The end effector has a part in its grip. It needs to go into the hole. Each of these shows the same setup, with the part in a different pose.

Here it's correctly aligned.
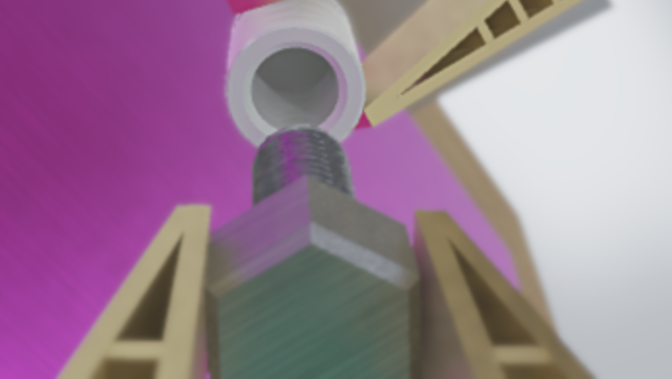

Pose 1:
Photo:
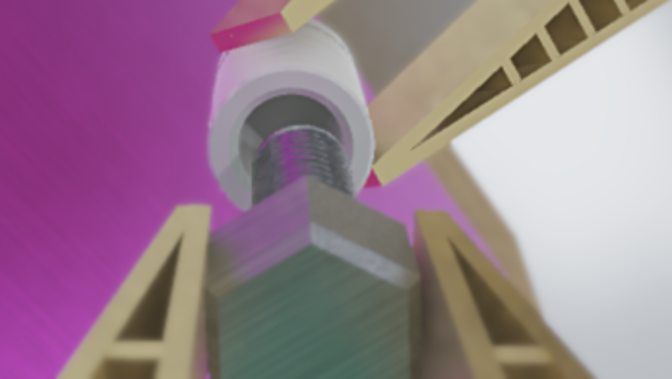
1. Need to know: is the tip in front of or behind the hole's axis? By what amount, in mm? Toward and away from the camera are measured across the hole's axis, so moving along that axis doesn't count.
behind, 1.6 mm
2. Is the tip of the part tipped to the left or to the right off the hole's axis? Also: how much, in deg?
0°
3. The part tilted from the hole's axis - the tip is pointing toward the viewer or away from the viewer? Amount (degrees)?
toward, 1°
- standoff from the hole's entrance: 2.0 mm

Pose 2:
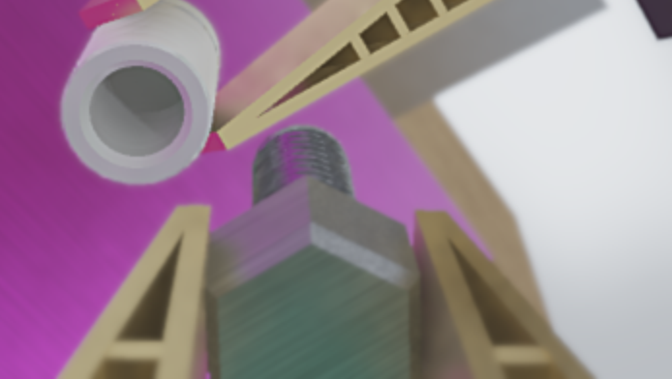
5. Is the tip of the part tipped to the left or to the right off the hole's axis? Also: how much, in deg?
0°
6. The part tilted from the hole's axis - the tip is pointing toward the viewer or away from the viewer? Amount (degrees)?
0°
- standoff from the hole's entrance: 15.9 mm

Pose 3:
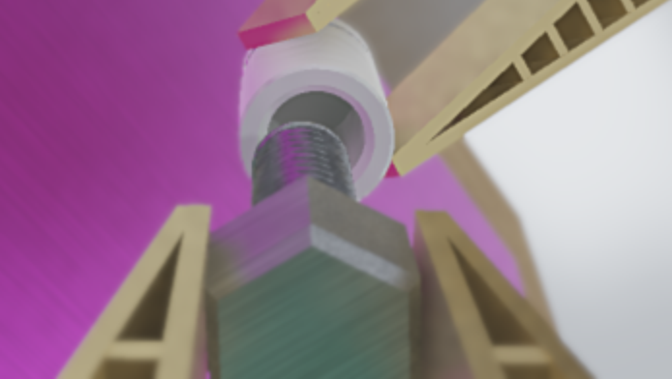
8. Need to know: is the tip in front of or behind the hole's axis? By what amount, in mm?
in front, 1.1 mm
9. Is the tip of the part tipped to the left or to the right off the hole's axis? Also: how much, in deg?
0°
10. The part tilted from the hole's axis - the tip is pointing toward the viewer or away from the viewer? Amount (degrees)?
toward, 1°
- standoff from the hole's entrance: 9.6 mm

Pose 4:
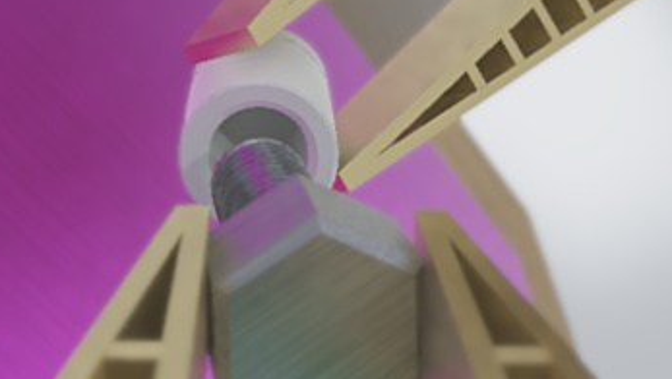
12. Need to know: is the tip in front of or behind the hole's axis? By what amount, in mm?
0.0 mm
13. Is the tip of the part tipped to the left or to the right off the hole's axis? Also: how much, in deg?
left, 8°
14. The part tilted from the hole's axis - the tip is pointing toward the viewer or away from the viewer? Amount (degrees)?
away, 4°
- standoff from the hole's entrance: 7.3 mm

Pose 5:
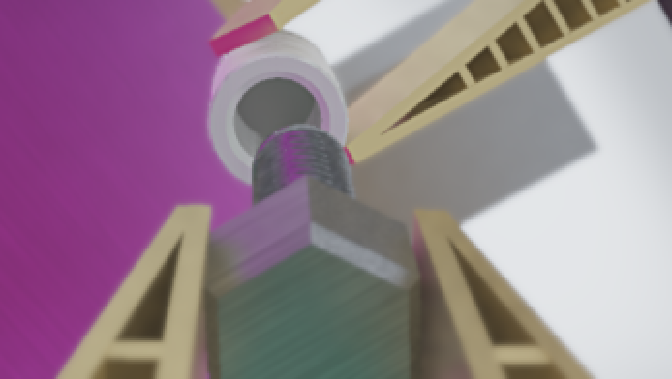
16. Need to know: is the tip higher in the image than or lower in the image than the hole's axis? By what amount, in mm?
higher, 0.6 mm
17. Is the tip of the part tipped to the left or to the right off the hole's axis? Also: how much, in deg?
right, 1°
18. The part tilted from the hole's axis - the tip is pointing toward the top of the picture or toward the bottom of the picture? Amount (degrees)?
up, 7°
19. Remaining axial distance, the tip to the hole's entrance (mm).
Unclear from nearly end-on: probably 12 to 27 mm. A side view would help.

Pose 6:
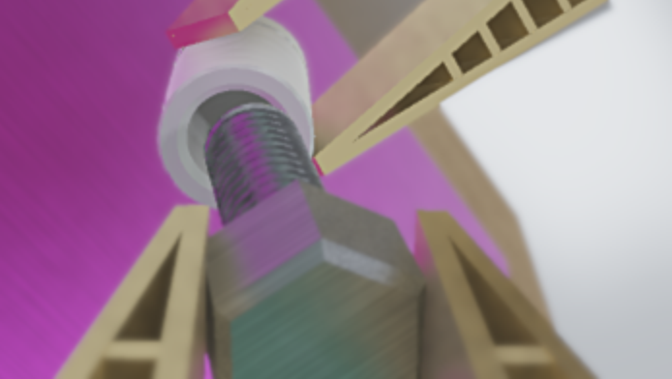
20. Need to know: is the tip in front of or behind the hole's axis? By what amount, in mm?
in front, 3.3 mm
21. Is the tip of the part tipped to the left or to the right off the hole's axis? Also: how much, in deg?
left, 10°
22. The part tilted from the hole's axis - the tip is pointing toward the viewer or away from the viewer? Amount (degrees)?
toward, 5°
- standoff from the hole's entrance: 10.7 mm

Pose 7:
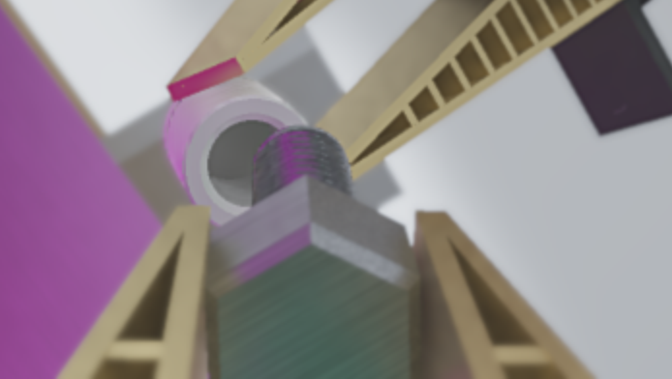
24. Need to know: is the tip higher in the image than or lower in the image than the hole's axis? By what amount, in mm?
higher, 5.0 mm
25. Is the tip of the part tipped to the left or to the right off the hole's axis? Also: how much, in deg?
right, 10°
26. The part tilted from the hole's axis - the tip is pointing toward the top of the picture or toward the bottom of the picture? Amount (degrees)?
up, 9°
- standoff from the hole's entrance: 27.1 mm
